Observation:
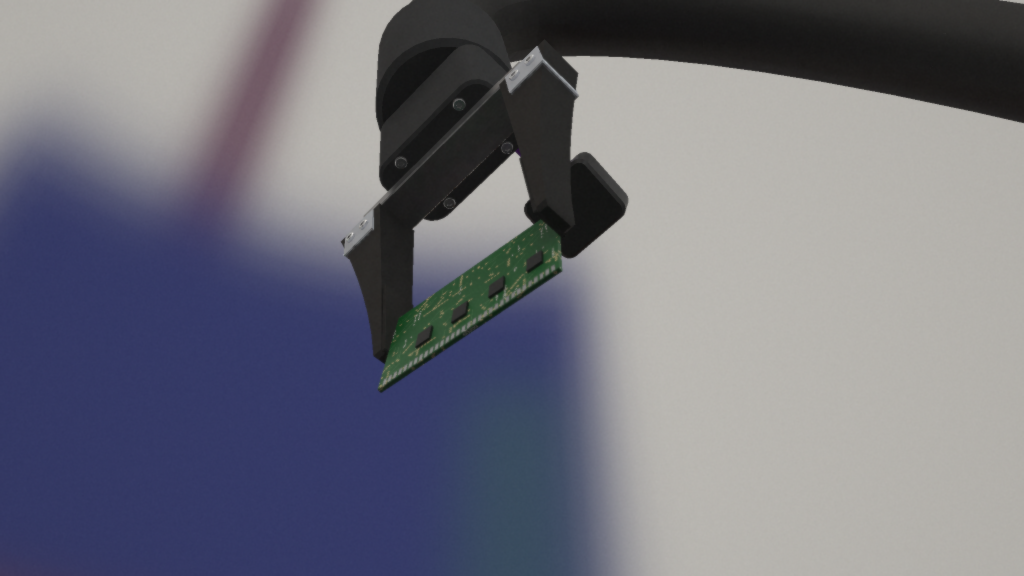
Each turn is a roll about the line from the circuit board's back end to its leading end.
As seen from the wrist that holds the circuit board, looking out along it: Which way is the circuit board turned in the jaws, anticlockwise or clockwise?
anticlockwise
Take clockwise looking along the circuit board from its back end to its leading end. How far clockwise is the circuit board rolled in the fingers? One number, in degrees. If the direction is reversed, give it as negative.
-7
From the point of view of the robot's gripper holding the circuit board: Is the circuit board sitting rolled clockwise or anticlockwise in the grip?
anticlockwise
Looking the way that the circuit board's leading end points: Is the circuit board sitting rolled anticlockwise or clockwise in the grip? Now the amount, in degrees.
anticlockwise, 7°
